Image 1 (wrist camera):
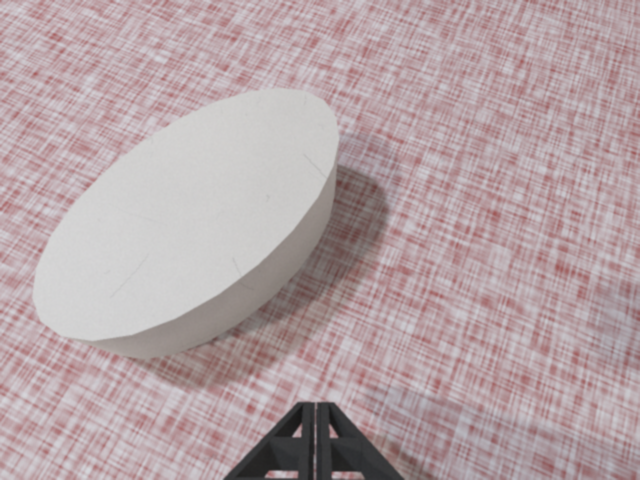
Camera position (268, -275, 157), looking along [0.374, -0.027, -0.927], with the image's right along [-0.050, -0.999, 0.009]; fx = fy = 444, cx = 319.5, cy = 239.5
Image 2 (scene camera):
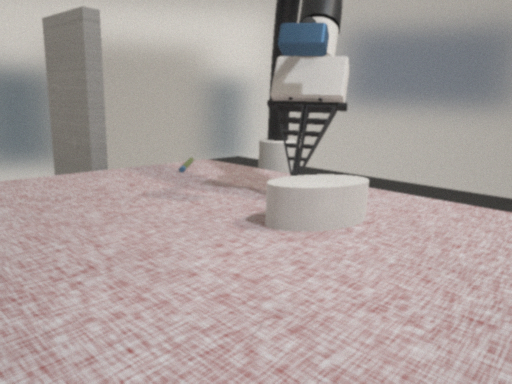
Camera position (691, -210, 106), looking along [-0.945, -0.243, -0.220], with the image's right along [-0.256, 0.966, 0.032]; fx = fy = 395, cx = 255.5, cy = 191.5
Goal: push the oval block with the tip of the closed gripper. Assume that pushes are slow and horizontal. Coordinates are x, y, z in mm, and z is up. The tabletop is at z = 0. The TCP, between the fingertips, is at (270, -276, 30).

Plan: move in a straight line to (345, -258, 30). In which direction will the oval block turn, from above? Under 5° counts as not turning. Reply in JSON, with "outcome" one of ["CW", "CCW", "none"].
{"outcome": "CCW"}
